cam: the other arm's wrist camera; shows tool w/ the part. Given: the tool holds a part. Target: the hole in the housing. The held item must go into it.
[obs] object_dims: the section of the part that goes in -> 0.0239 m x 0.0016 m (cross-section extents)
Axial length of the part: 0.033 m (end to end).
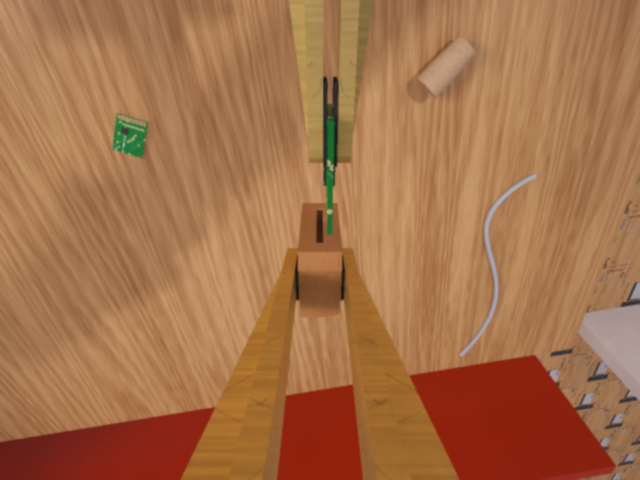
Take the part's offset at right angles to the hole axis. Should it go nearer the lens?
No

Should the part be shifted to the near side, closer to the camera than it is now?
No

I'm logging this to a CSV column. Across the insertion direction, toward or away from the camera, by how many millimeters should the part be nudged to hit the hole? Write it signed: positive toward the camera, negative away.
-5.5

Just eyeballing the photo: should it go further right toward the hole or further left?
It should go further left.
